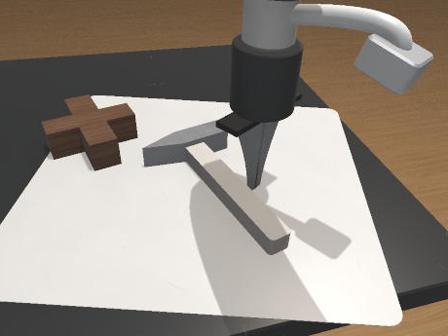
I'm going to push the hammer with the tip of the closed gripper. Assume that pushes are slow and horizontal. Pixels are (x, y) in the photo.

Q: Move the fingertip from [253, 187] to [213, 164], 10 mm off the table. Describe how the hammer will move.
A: It slides, and turns clockwise by about 15° (seen from above).
